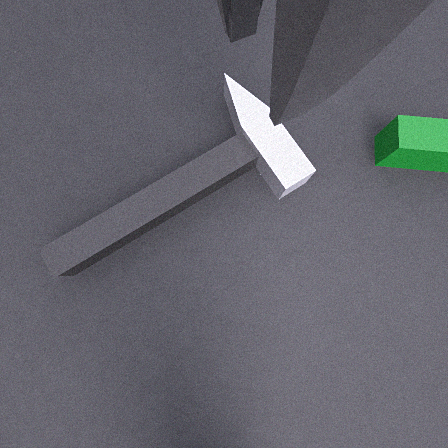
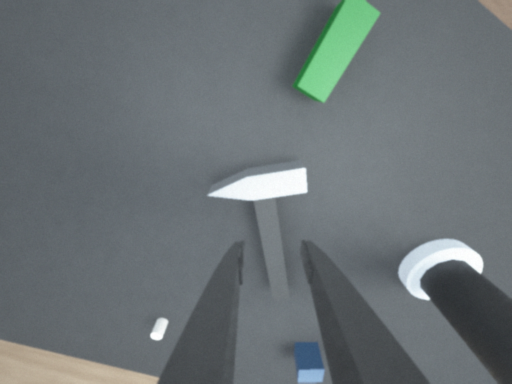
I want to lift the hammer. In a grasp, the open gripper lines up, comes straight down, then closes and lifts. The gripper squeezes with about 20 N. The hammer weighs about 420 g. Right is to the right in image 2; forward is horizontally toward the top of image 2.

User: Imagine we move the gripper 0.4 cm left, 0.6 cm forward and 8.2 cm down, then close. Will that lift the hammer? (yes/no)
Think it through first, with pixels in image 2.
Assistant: Open fingertips: [244, 190] and [282, 190]
Their height above the table: 1.1 cm
Way in: a finger hits the hammer at [284, 195].
Answer: no

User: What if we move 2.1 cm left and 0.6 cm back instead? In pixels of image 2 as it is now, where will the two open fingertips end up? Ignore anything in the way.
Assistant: [216, 254] and [271, 253]

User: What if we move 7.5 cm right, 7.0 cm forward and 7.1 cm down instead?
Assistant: [332, 130] and [378, 129]
